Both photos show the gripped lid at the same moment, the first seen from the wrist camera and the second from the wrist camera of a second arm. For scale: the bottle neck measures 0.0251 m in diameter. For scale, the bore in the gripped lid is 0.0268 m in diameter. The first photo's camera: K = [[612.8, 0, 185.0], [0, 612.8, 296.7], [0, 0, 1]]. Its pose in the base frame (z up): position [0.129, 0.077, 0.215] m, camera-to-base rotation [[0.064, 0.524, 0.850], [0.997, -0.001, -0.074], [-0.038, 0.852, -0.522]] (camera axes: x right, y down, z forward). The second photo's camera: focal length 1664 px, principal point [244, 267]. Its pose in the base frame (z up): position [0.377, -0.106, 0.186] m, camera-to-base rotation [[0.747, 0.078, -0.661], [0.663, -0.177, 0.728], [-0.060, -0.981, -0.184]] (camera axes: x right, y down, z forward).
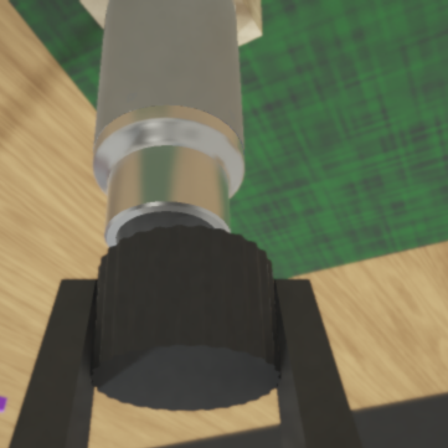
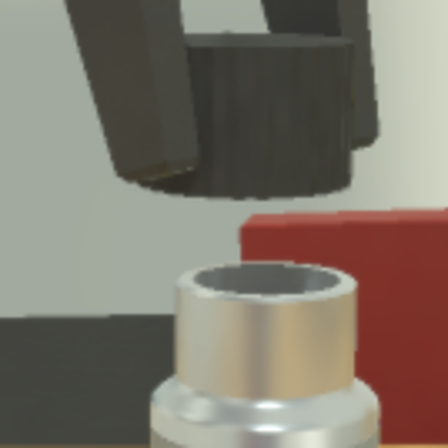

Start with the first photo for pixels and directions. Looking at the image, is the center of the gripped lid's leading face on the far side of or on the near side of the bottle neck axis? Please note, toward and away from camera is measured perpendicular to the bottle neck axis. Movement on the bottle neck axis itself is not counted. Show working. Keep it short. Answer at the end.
The first photo: leading end at [185, 274], bottle neck at [167, 241]
The second photo: leading end at [243, 182], bottle neck at [266, 279]
Let g be the gap along the axis, d the offset away from the first photo's camera, and s the offset to the right in the first photo
s ≈ 3.4 mm
In the first photo it looks 5.7 mm out along the axis: 0.84 g + 0.55 d - 0.01 s = 5.7
In the second photo it looks 13.7 mm out along the axis: 0.98 g - 0.15 d + 0.15 s = 13.7
Solving: g = 12.2 mm, d = -8.2 mm
Final answer: near side
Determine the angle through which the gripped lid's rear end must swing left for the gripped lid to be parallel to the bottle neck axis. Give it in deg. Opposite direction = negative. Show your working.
Leading end at [185, 274]
20 mm back along its center line: [185, 381]
If it were straight, that would be at [185, 381]
The difference has a component of 0.0 px left
At about 6.17 px/mm, that's 0.0 / 6.17 = 0.0 mm
Its rear end leans asin(0.0 / 20) = 0° that way
Final answer: 0
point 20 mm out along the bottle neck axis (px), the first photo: [166, 333]
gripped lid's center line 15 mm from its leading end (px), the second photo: [244, 77]
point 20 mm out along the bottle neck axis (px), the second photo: [268, 136]
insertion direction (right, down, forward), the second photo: [-0.01, 0.98, 0.20]
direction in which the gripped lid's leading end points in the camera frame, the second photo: [-0.01, 0.98, 0.20]
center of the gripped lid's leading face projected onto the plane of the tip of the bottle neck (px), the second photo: [242, 266]
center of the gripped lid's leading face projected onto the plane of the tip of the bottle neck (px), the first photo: [185, 217]
